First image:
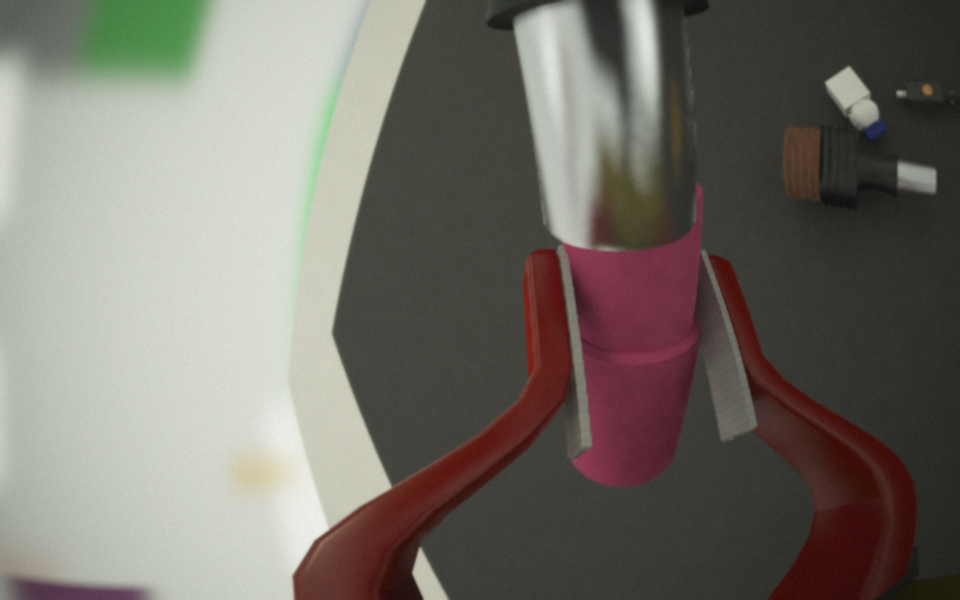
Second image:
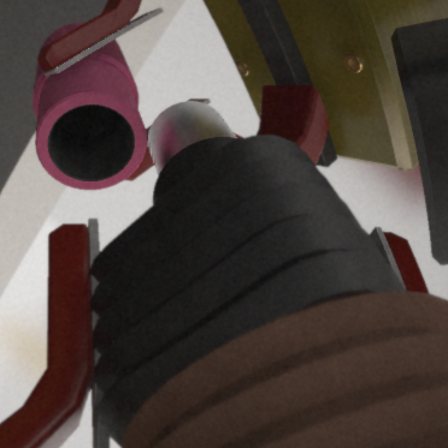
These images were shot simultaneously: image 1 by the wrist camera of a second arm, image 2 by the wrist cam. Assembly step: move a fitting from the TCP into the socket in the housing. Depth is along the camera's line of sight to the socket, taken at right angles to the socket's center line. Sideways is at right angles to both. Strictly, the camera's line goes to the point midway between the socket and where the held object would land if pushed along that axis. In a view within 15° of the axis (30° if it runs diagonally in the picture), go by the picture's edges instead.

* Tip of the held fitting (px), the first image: [619, 221]
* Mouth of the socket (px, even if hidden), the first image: [629, 184]
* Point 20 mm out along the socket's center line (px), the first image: [614, 37]
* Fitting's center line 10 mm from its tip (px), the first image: [612, 116]
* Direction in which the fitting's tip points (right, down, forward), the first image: [0.18, 0.85, 0.49]
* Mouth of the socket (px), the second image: [91, 144]
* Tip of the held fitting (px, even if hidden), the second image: [187, 137]
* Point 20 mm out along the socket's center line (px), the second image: [98, 205]
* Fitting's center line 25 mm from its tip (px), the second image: [226, 216]
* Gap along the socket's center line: 1.0 mm
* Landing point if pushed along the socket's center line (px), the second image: [186, 134]
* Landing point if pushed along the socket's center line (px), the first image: [620, 231]

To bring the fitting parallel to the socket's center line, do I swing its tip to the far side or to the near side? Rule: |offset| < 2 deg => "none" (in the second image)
none

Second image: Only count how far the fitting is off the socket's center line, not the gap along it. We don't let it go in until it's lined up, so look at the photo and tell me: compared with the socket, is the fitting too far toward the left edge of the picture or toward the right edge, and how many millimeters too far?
Toward the right edge, 17.0 mm

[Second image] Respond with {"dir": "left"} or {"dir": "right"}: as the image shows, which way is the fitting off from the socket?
{"dir": "right"}

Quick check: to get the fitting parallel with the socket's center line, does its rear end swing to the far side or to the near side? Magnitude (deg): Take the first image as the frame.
0 deg
